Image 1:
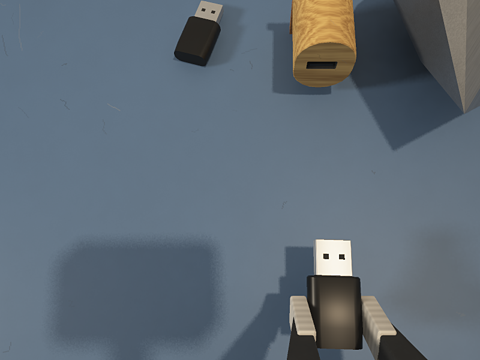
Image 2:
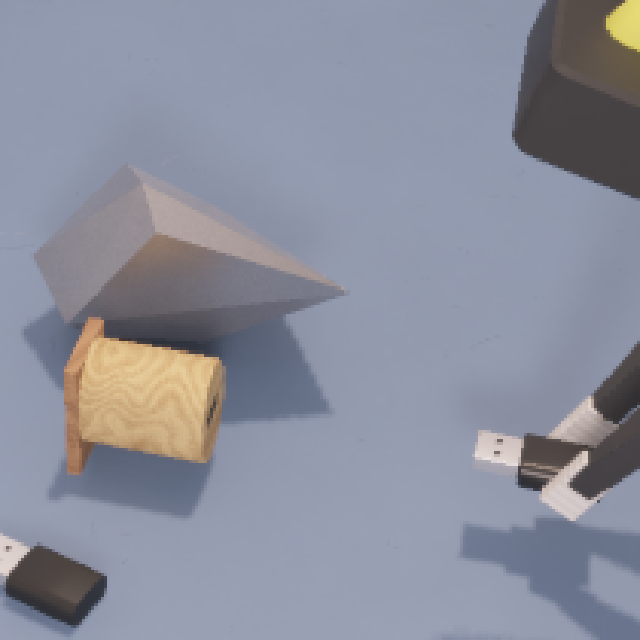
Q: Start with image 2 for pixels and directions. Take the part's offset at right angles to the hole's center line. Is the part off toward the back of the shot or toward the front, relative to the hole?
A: Toward the front

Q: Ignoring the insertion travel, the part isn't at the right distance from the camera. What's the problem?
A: It's too close to the camera.

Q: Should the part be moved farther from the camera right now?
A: Yes

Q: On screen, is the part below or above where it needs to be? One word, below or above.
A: above

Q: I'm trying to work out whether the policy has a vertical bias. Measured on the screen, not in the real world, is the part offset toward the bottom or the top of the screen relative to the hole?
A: Top

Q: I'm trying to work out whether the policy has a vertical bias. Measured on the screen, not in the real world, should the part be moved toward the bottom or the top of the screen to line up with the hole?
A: Bottom
